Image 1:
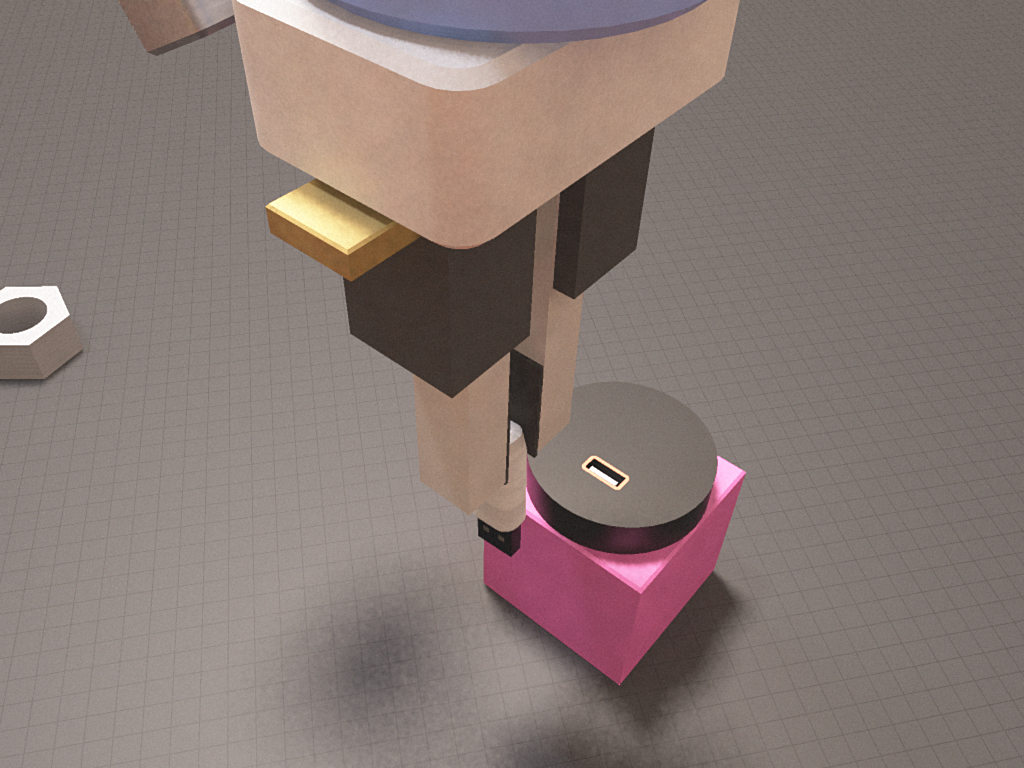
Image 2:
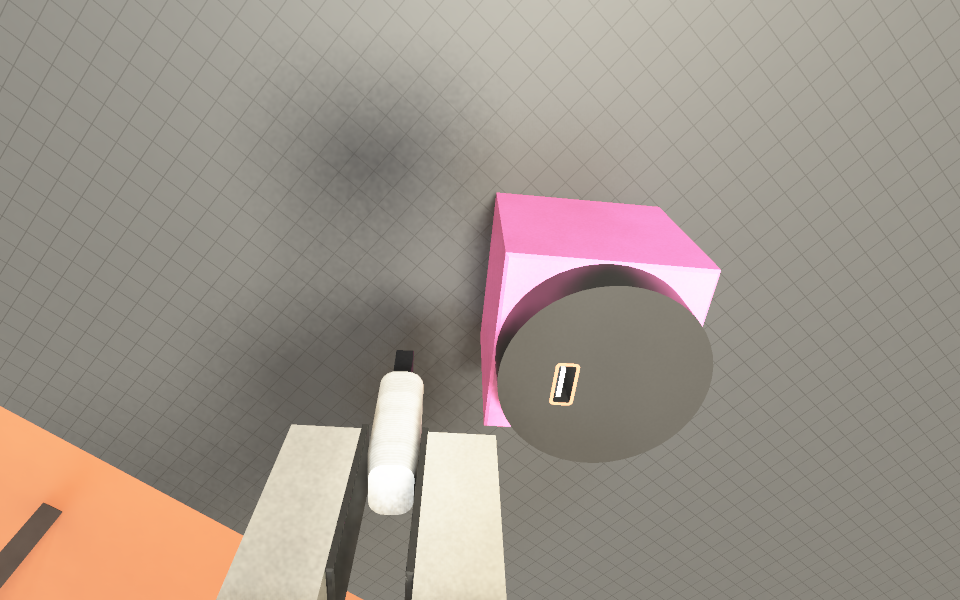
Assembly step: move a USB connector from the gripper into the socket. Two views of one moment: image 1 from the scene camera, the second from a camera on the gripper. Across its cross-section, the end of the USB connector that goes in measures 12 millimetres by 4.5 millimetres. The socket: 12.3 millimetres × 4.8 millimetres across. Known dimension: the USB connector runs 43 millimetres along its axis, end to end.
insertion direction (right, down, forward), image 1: [-0.03, 0.70, 0.71]

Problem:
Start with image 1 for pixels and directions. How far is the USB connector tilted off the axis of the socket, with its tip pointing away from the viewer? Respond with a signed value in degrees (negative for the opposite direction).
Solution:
-4

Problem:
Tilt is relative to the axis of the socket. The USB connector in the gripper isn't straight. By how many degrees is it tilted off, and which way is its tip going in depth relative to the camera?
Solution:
4°, tip toward the camera
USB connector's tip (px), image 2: (404, 370)
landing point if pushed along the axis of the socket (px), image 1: (498, 553)
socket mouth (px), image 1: (605, 472)

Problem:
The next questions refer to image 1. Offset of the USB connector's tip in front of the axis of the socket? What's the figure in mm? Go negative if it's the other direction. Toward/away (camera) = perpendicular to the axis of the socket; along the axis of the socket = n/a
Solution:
34

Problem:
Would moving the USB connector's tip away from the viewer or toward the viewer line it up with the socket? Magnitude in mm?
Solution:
34 mm away

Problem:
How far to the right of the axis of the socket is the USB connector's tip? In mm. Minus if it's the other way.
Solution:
-29

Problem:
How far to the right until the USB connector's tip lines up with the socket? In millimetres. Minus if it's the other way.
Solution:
29
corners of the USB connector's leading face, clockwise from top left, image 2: (396, 349), (414, 350), (412, 390), (395, 389)
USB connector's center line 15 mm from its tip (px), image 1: (498, 505)
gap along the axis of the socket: 6 mm
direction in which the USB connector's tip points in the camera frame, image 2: [-0.07, -0.40, 0.91]
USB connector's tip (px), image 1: (499, 542)
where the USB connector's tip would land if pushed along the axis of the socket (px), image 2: (406, 357)
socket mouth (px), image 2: (564, 384)
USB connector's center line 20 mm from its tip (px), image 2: (399, 416)
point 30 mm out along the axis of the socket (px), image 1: (616, 405)
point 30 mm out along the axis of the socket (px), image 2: (584, 463)

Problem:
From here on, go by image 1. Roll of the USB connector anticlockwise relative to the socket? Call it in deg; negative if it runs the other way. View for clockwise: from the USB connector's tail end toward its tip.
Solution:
1

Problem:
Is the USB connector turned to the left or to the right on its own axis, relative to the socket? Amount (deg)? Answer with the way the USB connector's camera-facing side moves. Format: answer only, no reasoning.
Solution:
1 degree right
